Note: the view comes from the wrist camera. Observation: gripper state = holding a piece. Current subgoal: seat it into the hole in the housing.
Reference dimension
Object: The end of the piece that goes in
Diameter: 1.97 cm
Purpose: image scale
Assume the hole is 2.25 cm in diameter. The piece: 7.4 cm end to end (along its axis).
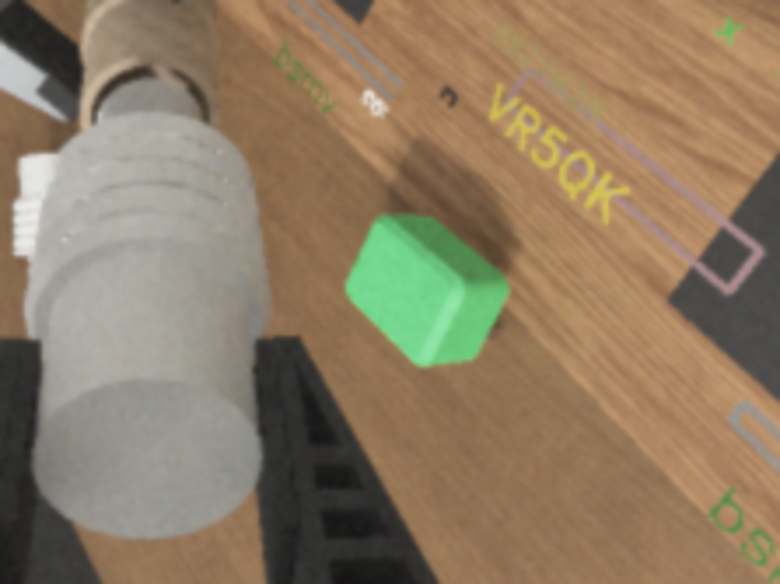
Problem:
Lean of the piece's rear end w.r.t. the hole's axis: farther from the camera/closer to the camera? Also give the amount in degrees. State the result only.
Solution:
0.0°
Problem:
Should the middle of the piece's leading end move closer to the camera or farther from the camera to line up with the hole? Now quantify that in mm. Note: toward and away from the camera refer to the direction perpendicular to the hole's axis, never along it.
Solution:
0.0 mm
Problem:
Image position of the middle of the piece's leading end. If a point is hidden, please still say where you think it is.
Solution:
(150, 122)
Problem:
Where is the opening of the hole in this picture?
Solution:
(150, 116)
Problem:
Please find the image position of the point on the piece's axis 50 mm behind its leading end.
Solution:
(148, 318)
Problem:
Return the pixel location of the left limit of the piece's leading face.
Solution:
(100, 121)
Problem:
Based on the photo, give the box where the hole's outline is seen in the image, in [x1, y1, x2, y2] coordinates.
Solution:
[90, 65, 209, 165]
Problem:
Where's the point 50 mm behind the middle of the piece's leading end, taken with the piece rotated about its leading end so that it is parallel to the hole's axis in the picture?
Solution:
(148, 318)
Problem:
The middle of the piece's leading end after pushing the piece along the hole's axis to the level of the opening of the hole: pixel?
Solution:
(150, 116)
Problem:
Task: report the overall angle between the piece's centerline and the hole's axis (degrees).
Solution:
0.0°
